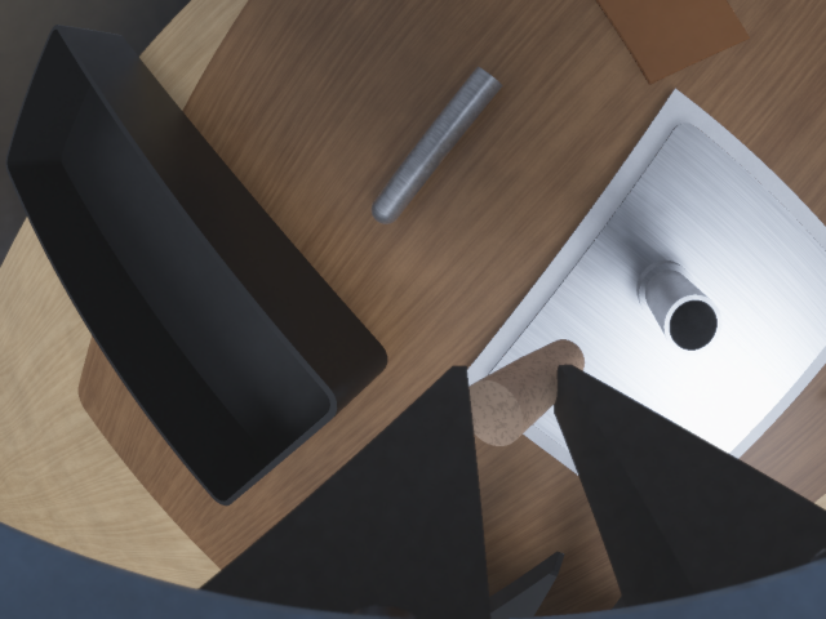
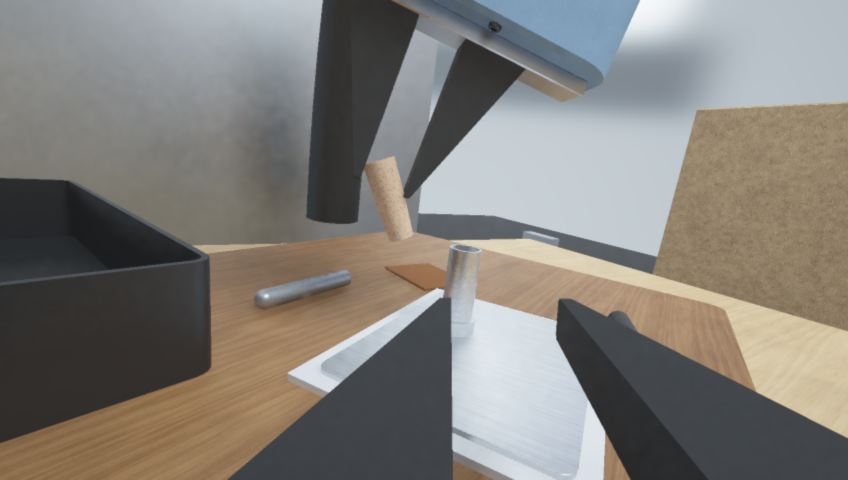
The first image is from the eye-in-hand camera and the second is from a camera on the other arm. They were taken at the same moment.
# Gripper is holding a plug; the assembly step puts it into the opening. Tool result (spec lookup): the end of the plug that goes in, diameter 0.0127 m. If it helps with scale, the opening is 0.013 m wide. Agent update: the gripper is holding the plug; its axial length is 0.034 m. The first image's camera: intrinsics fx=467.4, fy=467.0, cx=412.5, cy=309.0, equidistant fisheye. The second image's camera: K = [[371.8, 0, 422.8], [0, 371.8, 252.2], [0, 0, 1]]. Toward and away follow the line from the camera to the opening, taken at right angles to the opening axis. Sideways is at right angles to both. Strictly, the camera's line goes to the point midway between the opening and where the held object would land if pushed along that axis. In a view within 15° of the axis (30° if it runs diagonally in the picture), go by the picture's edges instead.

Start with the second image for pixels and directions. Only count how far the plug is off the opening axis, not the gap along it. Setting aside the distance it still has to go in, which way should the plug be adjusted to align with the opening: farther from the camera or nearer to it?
Farther
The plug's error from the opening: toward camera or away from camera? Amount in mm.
Toward camera, 15 mm.
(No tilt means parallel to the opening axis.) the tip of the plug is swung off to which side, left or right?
right
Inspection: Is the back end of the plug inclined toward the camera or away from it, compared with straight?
The back end is inclined 4.4° toward the camera.
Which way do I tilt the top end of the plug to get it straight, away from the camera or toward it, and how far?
Away from the camera, 4.4 degrees
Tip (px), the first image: [565, 360]
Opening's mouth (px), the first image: [693, 325]
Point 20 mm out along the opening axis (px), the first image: [714, 353]
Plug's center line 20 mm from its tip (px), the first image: [526, 388]
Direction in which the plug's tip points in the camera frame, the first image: [0.66, -0.21, 0.72]
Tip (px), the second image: [401, 237]
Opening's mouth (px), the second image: [466, 248]
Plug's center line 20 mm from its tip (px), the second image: [388, 192]
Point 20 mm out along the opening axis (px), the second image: [472, 206]
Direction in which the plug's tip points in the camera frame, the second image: [0.26, 0.93, 0.27]
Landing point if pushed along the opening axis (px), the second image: [400, 247]
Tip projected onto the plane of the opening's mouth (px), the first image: [565, 353]
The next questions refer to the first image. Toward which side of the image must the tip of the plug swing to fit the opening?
Left
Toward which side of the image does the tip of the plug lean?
Right
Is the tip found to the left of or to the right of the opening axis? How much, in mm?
33 mm left
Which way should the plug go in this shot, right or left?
It should go right.
